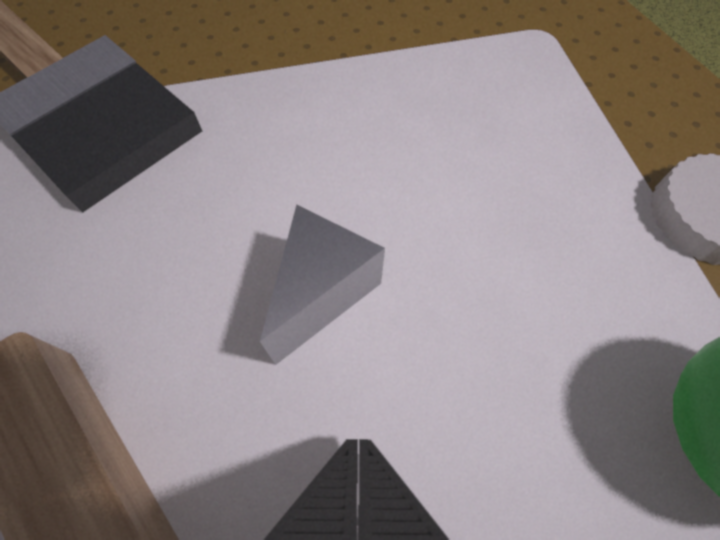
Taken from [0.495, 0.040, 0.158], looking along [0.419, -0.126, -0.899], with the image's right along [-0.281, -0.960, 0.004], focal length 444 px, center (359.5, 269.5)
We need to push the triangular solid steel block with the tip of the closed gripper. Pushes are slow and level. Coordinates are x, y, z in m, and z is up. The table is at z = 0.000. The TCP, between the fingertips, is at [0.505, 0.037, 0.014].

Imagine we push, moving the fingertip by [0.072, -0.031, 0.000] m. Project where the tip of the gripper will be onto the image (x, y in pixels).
[383, 228]

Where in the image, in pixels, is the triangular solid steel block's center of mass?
[318, 279]

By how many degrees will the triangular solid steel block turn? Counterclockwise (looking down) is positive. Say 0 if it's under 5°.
27
